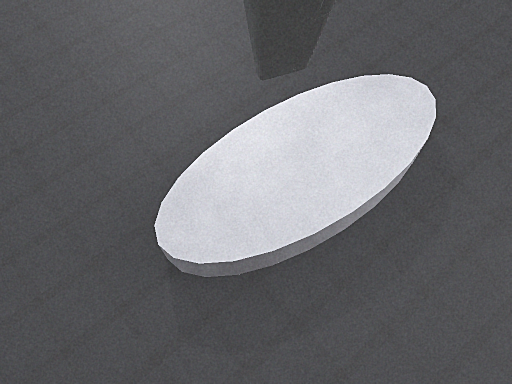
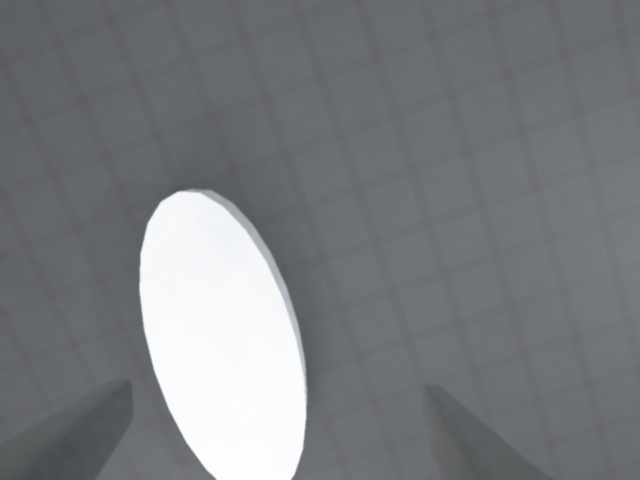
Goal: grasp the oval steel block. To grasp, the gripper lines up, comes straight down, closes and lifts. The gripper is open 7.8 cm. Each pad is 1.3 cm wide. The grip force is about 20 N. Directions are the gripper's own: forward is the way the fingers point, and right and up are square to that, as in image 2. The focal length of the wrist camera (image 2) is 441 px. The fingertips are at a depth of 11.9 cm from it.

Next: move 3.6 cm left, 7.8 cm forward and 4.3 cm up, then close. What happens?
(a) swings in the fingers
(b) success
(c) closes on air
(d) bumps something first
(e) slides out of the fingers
e

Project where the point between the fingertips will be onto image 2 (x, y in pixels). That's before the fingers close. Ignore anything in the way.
(211, 211)

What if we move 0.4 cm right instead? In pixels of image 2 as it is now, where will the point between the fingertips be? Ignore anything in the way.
(292, 402)

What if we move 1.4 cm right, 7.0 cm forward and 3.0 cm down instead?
(324, 382)

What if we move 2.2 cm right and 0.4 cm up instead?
(359, 392)

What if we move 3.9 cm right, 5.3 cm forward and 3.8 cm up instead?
(397, 233)

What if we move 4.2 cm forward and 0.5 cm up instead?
(288, 327)

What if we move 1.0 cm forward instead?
(280, 384)

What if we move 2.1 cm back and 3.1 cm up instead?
(269, 321)
